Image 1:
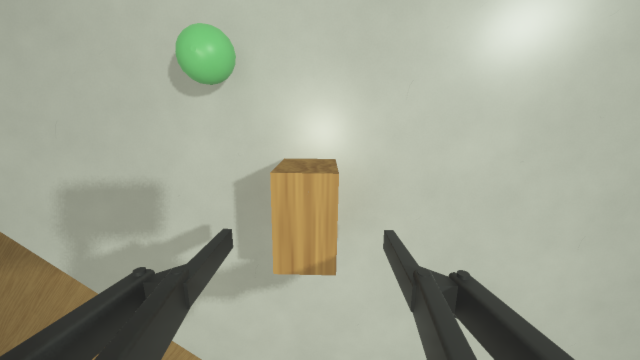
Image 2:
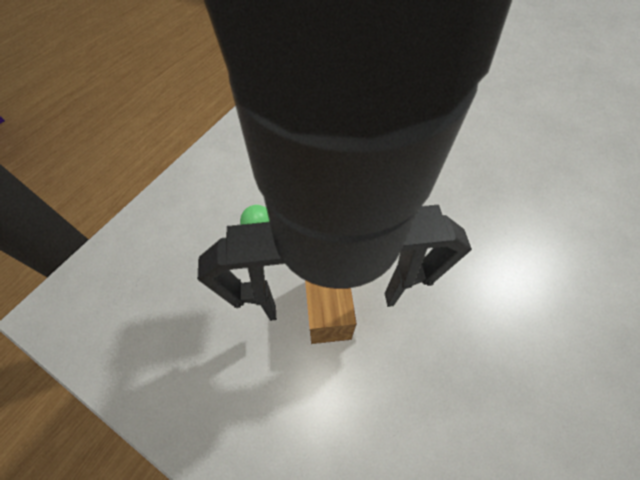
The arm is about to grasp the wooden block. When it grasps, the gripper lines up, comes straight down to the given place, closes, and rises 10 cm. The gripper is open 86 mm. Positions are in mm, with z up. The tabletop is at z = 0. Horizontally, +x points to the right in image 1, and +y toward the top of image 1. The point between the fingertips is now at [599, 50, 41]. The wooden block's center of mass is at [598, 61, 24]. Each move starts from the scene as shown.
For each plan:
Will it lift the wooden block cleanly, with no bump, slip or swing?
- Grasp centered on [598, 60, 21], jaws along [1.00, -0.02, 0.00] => Yes.
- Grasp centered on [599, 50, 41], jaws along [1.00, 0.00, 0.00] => Yes.
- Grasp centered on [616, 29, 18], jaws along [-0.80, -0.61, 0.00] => No.
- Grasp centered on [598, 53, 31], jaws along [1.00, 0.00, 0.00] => Yes.
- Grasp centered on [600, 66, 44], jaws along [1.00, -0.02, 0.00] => Yes.
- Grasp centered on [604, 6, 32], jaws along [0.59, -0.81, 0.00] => No.
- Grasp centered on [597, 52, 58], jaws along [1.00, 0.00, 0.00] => No.
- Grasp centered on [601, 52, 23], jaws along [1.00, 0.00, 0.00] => Yes.
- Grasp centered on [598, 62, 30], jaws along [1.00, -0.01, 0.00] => Yes.
